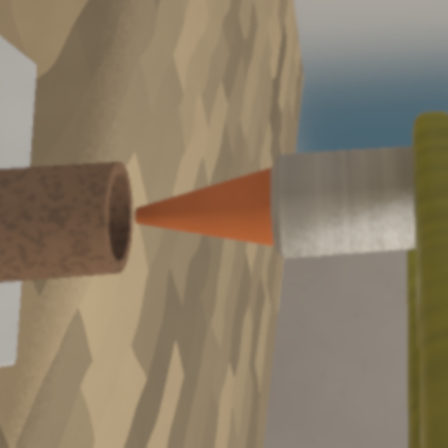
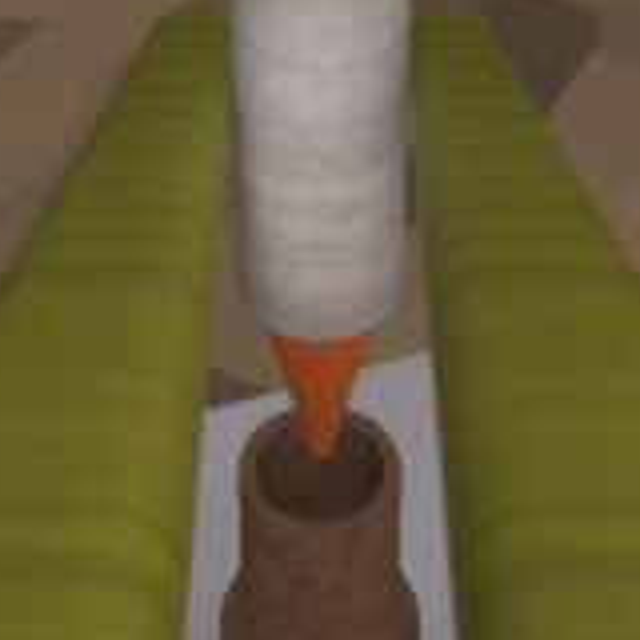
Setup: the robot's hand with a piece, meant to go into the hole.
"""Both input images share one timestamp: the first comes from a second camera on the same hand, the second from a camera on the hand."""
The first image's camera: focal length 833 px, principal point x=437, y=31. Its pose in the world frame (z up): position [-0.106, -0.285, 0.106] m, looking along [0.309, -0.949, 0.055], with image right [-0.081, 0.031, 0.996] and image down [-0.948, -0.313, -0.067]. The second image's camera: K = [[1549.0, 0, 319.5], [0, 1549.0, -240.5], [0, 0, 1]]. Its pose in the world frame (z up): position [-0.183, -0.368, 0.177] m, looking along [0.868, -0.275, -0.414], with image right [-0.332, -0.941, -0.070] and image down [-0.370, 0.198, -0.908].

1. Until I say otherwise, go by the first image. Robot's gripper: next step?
It's lined up and straight, so push it straight in.
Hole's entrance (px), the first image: x=119, y=216
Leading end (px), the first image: x=136, y=215
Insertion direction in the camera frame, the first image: [-0.99, 0.04, -0.13]
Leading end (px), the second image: x=320, y=449
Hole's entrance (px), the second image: x=320, y=467
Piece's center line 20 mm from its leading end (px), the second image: x=320, y=258
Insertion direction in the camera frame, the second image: [0.00, 0.92, 0.39]
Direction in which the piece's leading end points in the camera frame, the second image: [0.00, 0.92, 0.39]
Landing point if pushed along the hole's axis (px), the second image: x=320, y=467
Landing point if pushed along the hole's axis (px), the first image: x=119, y=216
